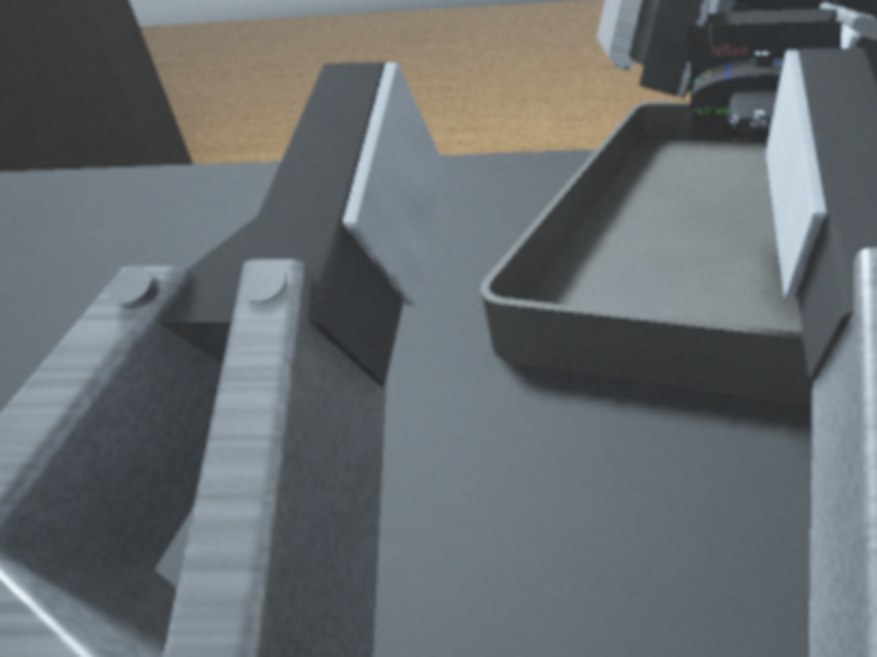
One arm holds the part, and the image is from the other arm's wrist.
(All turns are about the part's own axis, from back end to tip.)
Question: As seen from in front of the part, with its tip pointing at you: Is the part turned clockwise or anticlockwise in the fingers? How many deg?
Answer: anticlockwise, 16°
